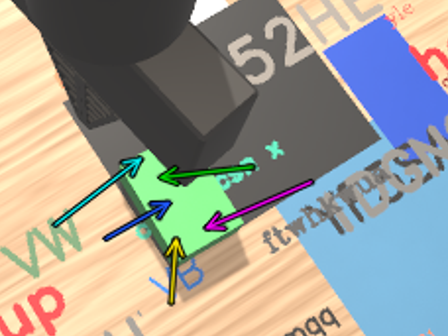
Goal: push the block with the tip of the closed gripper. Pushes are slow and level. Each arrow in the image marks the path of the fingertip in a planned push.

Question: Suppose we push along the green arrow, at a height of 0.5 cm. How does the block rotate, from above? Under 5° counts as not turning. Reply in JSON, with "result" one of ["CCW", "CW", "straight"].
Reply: {"result": "CCW"}
